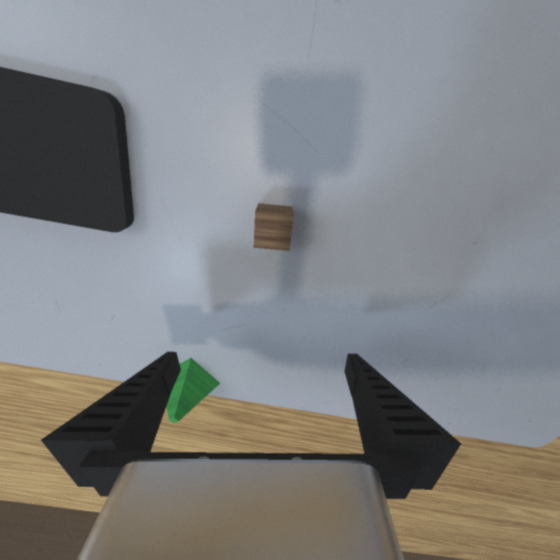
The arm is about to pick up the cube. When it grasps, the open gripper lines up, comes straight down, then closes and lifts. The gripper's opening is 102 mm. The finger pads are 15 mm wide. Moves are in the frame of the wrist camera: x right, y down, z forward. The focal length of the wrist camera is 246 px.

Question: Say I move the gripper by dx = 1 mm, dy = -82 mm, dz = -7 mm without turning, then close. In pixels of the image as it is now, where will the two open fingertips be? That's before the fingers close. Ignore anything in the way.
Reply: (176, 224) and (351, 226)

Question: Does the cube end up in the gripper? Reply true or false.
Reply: true
